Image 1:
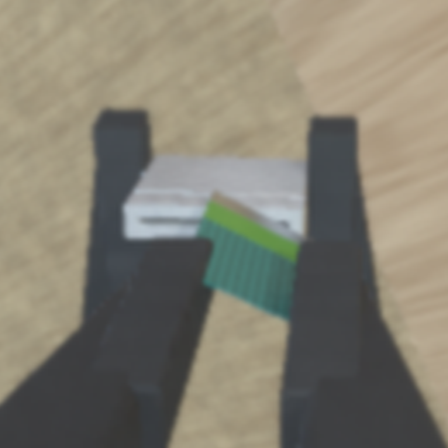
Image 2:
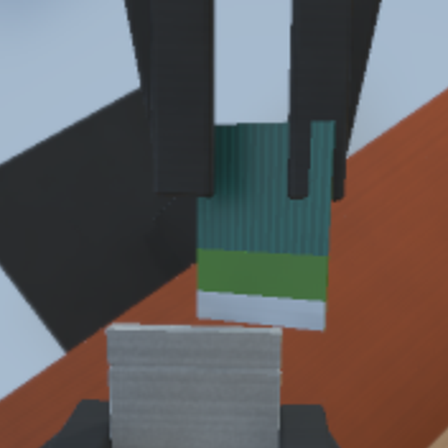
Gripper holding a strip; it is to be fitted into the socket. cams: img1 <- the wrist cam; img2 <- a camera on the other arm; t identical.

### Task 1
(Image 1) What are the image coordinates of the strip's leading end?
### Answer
(278, 224)

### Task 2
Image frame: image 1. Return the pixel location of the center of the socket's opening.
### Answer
(213, 223)

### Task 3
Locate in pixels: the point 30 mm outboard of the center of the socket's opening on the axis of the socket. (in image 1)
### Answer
(179, 321)

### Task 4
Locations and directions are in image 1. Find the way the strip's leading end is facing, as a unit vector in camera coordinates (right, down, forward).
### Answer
[0.00, -0.41, 0.91]

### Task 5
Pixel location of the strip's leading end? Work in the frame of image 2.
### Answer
(259, 323)

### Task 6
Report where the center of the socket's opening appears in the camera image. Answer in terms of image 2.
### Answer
(195, 328)

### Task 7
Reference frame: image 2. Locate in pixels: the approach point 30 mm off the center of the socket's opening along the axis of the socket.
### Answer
(193, 98)

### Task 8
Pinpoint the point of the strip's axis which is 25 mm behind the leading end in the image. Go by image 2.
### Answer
(262, 135)

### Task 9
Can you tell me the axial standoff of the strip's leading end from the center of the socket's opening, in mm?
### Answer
0.8 mm

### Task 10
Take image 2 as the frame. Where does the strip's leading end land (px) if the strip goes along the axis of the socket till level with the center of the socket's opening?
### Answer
(259, 329)

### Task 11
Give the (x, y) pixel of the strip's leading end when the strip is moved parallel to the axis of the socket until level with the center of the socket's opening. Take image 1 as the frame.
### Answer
(278, 222)

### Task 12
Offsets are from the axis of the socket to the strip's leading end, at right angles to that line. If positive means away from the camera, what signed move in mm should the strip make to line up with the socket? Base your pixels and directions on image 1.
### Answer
+2.7 mm

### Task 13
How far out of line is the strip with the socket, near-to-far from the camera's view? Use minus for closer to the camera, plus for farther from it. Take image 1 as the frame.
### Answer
-2.7 mm

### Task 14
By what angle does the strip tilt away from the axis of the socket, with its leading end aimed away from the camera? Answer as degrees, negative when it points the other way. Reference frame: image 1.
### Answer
0

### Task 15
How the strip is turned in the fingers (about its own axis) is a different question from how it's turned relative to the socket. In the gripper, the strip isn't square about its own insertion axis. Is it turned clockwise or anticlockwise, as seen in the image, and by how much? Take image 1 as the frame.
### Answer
clockwise, 27°

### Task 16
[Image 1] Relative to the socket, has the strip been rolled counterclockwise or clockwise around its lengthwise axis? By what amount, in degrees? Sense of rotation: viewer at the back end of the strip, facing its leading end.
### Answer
Clockwise, 27°
